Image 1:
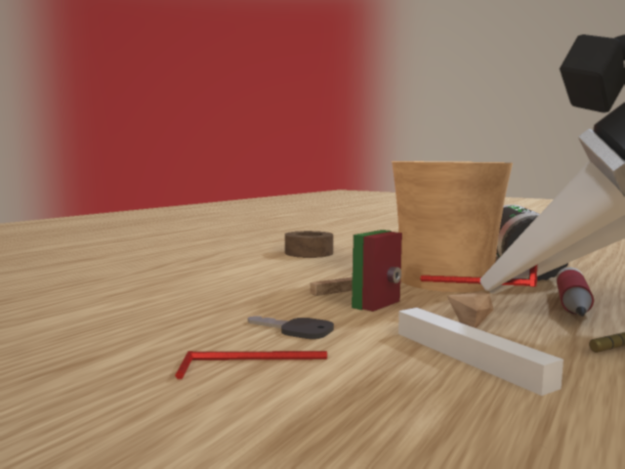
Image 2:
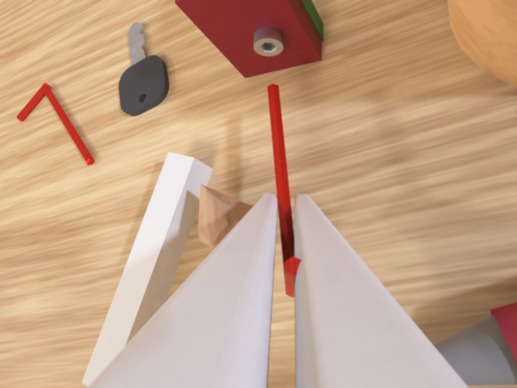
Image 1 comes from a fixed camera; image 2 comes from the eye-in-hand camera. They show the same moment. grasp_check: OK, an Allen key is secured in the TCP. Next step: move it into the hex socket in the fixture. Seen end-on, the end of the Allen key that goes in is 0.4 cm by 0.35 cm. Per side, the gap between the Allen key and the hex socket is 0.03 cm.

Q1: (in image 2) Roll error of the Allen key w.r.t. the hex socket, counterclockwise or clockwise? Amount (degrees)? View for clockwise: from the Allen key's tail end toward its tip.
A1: Can't tell exactly from this view: somewhere between 45° clockwise and 14° clockwise. I'd look again from closer, or from another side.

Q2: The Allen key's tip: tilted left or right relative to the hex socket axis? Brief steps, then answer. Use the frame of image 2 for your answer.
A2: Tip at (273, 87)
50 mm back along its center line: (287, 241)
If it were straight, that would be at (267, 248)
The difference has a component of 19.7 px right
At about 3.73 px/mm, that's 19.7 / 3.73 = 5.3 mm
Its tail end leans asin(5.3 / 50) = 6° that way, so its tip points left
=> Left

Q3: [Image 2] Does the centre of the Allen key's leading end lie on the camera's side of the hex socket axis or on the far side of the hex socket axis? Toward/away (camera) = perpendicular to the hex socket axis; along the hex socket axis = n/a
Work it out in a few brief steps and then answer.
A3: Image 2: tip at (273, 87), hex socket at (268, 47)
Image 1: tip at (421, 278), hex socket at (397, 275)
Let g be the gap along the axis, d the offset away from image 2's camera, and s the offset to the right in image 2
s ≈ 2.0 mm
In image 2 it looks 11.5 mm out along the axis: 0.82 g + 0.58 d = 11.5
In image 1 it looks -0.6 mm across the axis (down is positive): 0.98 d + 0.2 s = -0.6
Solving: g = 14.7 mm, d = -1.0 mm
=> Camera's side

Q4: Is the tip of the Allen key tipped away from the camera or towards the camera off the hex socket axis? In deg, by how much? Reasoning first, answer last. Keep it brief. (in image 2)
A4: If it were straight, the Allen key would be seen about 60° from end-on
It's seen about 52° from end-on
Its tail end leans 60 - 52 = 8° towards the camera, so its tip points away from the camera
=> Away, 8°
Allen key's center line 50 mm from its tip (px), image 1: (509, 281)
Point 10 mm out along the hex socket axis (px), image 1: (411, 277)
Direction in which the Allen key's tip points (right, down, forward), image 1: [-0.86, 0.01, 0.52]
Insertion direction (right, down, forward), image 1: [-0.76, -0.10, 0.64]
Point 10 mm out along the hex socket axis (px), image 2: (267, 75)
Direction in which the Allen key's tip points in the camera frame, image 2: [-0.06, -0.91, 0.41]
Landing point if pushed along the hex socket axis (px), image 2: (274, 45)
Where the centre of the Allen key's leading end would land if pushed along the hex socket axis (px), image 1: (399, 274)

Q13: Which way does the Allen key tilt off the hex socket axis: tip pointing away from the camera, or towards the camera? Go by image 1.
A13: Towards
